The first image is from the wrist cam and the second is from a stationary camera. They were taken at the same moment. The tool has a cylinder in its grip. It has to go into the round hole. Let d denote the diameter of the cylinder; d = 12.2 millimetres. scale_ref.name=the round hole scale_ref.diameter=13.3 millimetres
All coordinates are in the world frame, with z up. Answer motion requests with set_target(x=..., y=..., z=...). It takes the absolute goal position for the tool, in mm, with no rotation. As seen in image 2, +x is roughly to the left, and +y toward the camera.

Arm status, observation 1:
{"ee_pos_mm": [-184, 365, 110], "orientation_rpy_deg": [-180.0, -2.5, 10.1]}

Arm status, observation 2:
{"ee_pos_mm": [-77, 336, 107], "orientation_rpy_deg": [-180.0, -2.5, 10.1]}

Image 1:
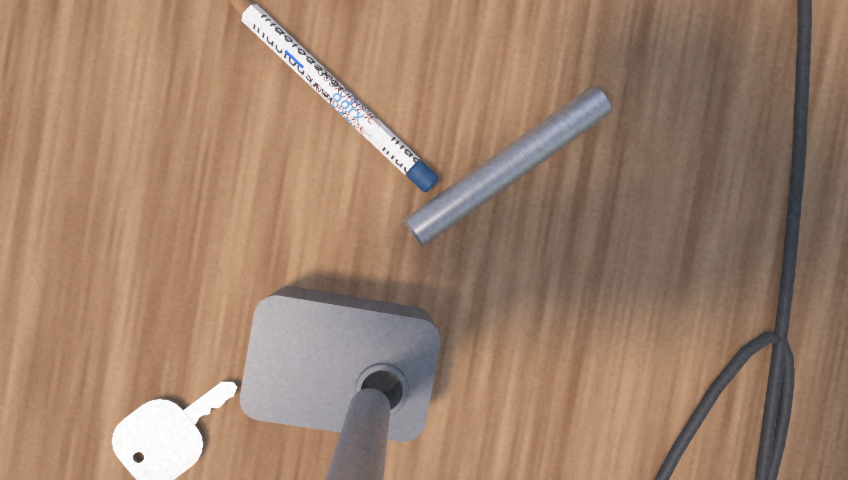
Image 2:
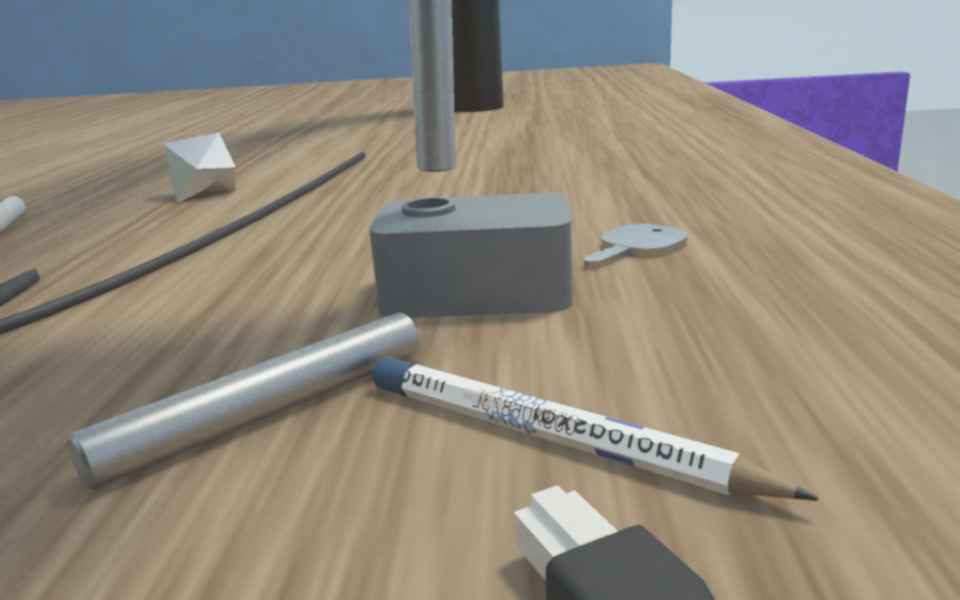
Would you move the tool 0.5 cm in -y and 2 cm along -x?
set_target(x=-97, y=331, z=107)
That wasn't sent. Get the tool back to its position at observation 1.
set_target(x=-184, y=365, z=110)
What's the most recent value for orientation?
[-180.0, -2.5, 10.1]
